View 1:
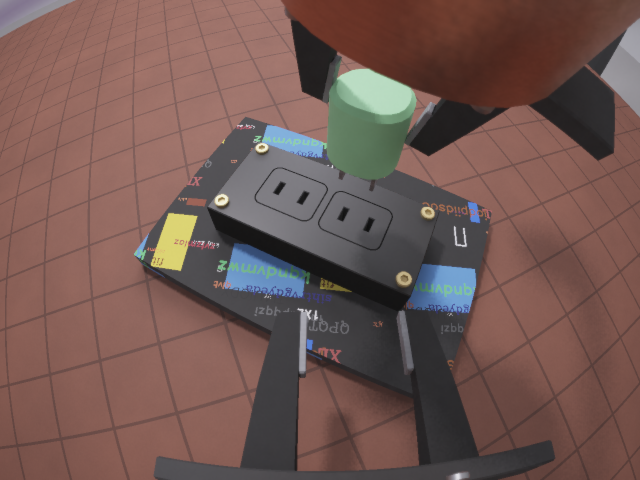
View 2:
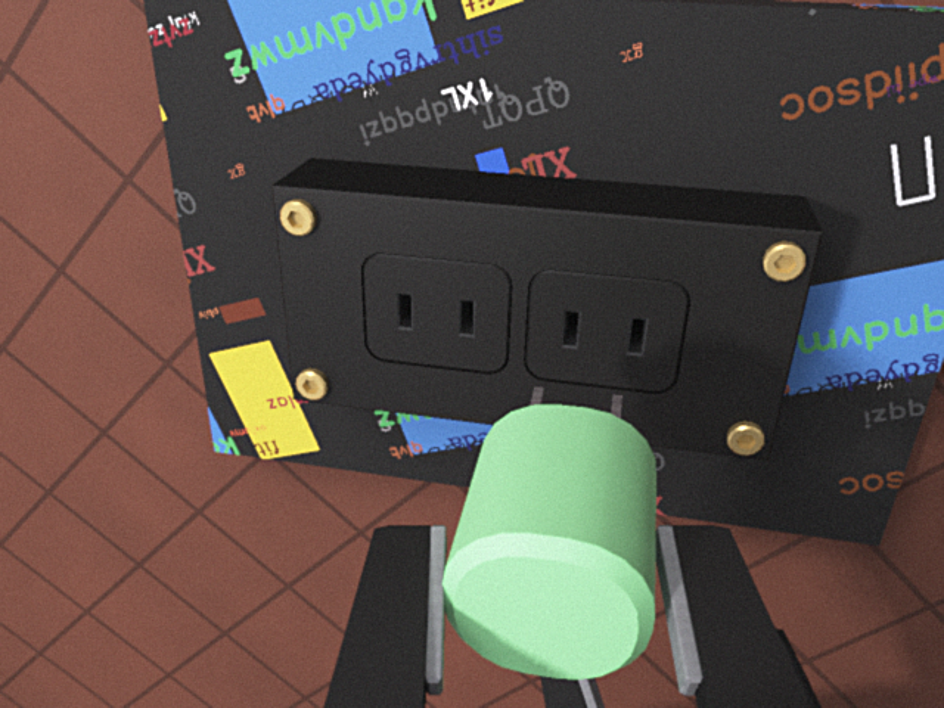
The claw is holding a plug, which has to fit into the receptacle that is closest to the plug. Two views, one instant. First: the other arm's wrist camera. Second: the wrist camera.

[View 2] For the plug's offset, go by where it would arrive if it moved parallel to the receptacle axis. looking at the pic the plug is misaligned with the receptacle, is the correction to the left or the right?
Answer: to the right

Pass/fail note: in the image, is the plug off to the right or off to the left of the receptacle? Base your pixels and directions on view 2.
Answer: Off to the left

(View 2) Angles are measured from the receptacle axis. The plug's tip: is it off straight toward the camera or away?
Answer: Toward, by 3°.

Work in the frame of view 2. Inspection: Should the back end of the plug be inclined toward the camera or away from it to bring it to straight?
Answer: The back end should be inclined 3° toward the camera.
